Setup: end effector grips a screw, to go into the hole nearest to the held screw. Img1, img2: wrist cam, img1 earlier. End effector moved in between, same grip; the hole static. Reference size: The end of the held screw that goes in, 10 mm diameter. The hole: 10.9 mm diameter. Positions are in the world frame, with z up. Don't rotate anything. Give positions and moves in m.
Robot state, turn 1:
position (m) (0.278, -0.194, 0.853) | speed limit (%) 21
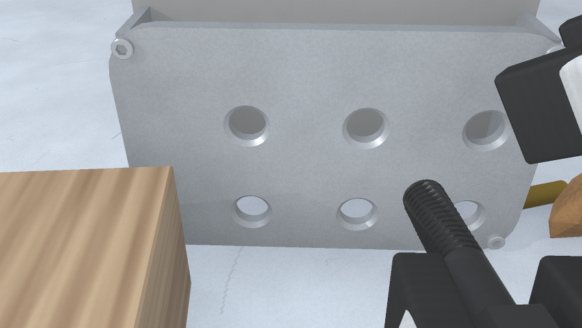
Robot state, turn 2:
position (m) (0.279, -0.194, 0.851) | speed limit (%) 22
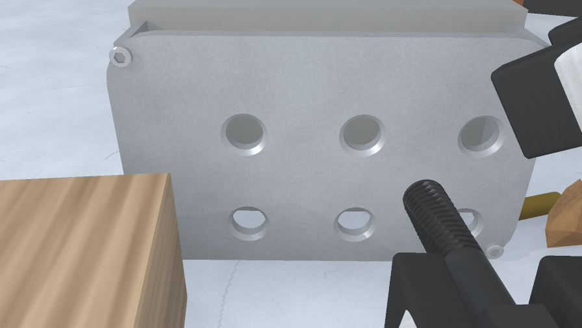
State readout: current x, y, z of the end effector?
(0.279, -0.194, 0.851)

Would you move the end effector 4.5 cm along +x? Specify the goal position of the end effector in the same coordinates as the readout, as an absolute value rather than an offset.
(0.324, -0.194, 0.851)
